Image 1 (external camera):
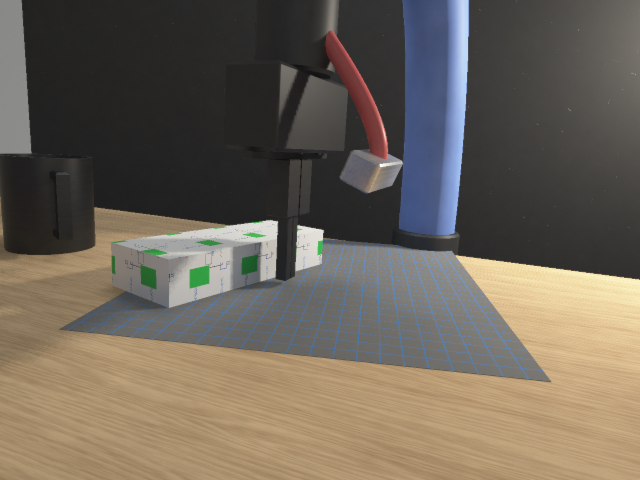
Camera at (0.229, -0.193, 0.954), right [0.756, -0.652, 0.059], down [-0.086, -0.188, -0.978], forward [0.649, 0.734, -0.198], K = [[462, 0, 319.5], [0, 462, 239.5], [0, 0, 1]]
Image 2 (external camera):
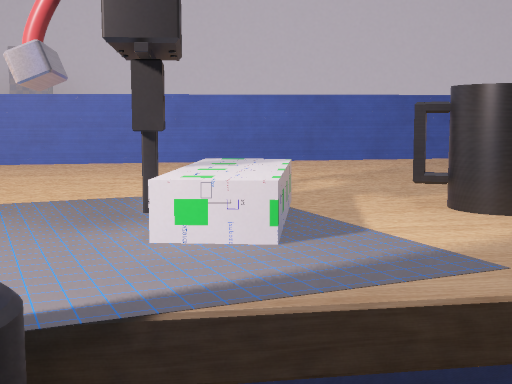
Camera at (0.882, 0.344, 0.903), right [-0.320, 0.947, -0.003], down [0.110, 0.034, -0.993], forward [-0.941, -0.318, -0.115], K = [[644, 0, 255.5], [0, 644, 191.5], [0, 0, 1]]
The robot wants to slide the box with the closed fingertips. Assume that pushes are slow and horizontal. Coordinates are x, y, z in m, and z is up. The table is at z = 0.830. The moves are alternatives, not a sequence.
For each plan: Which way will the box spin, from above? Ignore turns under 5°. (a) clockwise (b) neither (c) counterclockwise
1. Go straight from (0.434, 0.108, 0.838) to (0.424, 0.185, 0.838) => a
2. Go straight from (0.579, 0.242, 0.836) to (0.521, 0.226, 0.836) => b
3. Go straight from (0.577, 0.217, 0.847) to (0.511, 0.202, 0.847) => b
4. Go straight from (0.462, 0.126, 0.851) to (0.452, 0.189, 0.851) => c
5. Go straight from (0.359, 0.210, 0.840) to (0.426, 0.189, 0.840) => c
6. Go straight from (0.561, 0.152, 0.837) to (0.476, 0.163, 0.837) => c
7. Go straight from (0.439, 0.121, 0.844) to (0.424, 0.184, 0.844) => a
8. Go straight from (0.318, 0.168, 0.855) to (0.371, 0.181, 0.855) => b
